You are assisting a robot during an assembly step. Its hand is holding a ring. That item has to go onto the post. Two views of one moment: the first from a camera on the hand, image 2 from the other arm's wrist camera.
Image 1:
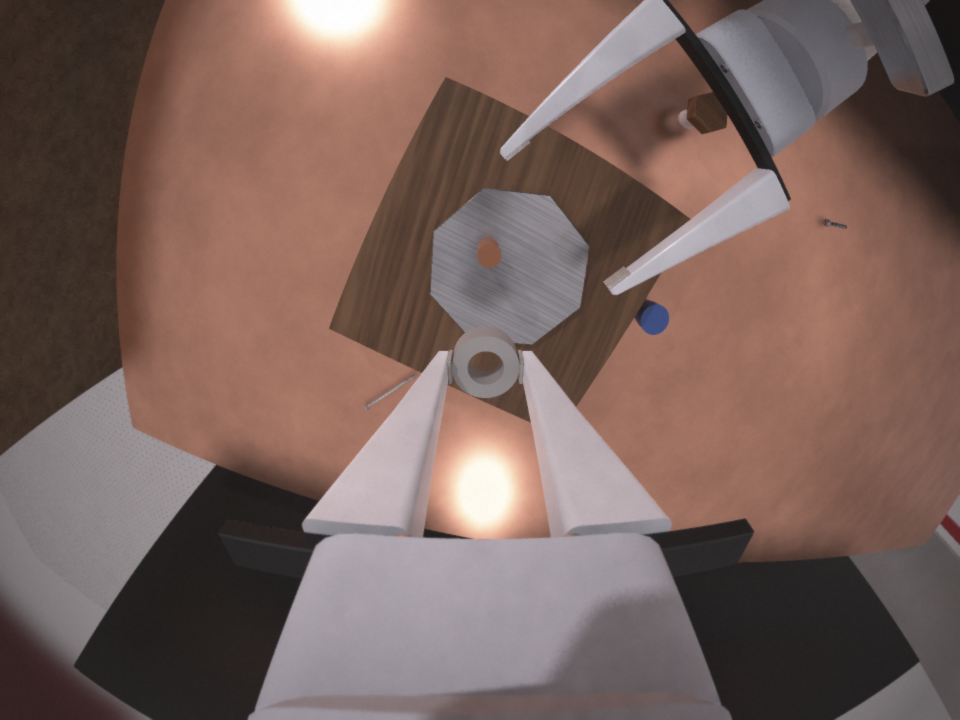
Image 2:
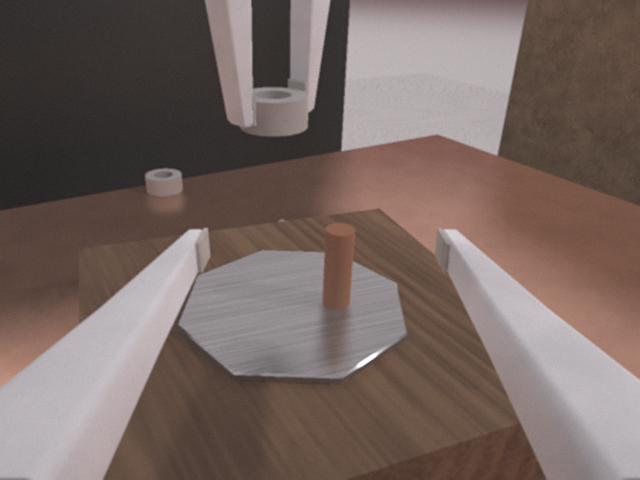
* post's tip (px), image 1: [489, 256]
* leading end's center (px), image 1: [485, 355]
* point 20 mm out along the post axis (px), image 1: [489, 261]
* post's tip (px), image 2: [340, 229]
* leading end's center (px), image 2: [274, 126]
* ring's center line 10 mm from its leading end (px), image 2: [273, 104]
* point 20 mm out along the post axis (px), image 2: [343, 186]
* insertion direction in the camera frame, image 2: [-0.04, 0.89, 0.46]
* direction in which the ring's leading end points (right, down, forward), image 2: [-0.02, 0.88, 0.47]
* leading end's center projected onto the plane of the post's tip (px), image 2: [274, 200]
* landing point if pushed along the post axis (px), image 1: [484, 332]

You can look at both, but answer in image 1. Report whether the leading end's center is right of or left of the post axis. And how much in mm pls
2 mm left

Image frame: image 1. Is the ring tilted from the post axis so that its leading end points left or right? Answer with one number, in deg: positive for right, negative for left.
-1.1

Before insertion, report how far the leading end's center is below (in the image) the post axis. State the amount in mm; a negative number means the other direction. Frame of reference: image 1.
44

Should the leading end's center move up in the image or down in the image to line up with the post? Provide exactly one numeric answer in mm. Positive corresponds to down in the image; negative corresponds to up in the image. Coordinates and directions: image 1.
-44
